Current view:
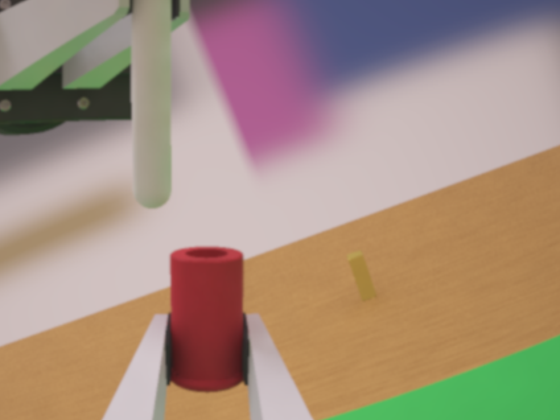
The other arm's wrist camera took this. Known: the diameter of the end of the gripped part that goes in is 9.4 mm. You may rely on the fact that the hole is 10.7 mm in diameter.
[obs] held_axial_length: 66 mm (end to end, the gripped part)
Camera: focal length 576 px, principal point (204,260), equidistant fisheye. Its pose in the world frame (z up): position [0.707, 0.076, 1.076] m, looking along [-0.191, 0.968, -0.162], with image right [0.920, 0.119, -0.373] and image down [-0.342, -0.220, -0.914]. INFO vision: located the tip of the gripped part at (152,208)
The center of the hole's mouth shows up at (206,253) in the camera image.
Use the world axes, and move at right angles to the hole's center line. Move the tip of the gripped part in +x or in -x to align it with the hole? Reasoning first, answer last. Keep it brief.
Move right ≈ 13.1 mm, along [0.92, 0.16, -0.37]
Move away from the camera ≈ -0.6 mm, along [-0.15, 0.99, 0.06]
x: 13.1 × 0.92 + -0.6 × -0.15 = 12.1 mm
So: +x
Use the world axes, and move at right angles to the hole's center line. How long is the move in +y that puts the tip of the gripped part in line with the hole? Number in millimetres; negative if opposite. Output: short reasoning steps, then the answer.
Move right ≈ 13.1 mm, along [0.92, 0.16, -0.37]
Move away from the camera ≈ -0.6 mm, along [-0.15, 0.99, 0.06]
y: 13.1 × 0.16 + -0.6 × 0.99 = 1.5 mm
So: 1.5
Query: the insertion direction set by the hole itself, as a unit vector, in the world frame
[-0.37, 0.00, -0.93]
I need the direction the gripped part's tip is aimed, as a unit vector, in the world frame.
[-0.37, 0.00, -0.93]
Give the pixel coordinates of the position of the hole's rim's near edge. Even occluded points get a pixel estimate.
(207,257)
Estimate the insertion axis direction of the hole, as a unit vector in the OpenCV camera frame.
[0.00, 0.98, 0.22]
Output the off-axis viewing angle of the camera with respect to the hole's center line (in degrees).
78
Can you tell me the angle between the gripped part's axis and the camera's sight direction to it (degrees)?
82
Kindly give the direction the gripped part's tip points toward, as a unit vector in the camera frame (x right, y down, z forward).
[0.00, 0.97, 0.22]
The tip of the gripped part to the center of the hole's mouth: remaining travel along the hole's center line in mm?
11.2 mm
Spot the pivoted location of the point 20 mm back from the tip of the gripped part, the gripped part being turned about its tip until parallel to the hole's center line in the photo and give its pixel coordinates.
(151,126)
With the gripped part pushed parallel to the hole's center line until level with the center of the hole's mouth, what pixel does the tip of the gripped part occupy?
(153,253)
